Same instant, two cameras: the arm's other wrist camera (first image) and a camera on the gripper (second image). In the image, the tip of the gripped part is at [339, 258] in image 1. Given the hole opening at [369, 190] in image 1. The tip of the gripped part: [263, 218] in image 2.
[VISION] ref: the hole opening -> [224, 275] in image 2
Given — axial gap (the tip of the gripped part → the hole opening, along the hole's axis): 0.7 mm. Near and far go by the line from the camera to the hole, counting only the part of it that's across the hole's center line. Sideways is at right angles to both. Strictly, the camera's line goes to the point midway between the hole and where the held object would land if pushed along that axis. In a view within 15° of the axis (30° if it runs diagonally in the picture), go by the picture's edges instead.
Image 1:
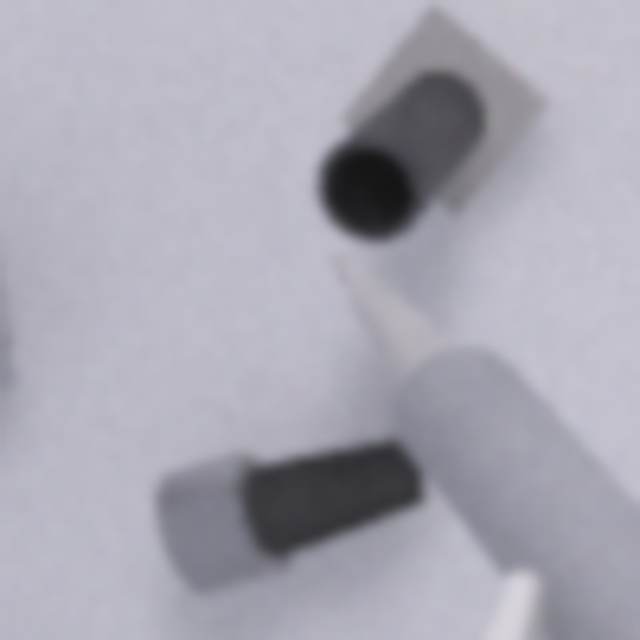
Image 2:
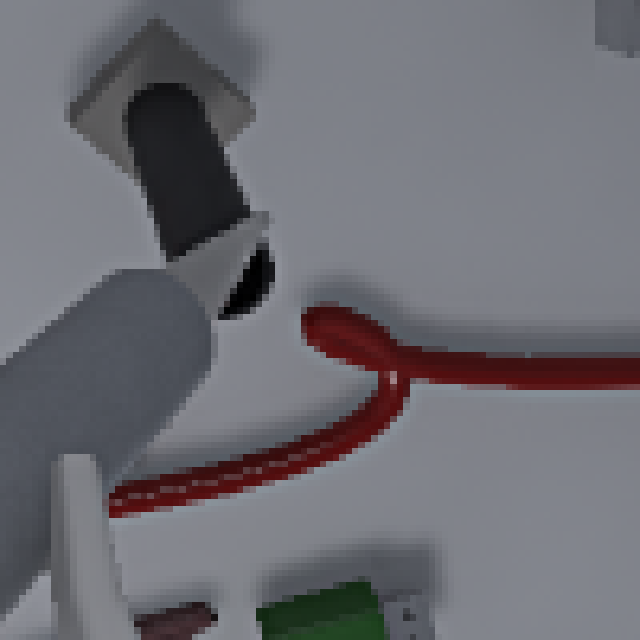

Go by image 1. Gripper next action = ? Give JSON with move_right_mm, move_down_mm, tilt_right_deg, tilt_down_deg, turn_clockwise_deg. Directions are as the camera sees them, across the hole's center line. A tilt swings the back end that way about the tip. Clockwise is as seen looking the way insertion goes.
{"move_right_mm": 4.8, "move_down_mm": -8.7, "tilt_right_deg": -27, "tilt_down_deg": -8, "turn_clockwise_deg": 0}
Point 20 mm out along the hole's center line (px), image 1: [335, 226]
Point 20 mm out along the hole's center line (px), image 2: [254, 352]
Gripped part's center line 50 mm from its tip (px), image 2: [138, 343]
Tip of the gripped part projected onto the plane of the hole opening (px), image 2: [262, 216]
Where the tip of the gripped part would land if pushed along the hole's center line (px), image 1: [340, 257]
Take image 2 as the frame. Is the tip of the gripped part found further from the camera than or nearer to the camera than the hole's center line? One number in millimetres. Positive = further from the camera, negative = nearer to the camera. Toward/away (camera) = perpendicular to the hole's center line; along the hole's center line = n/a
-6
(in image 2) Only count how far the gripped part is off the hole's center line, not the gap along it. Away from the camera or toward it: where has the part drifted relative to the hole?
Toward it
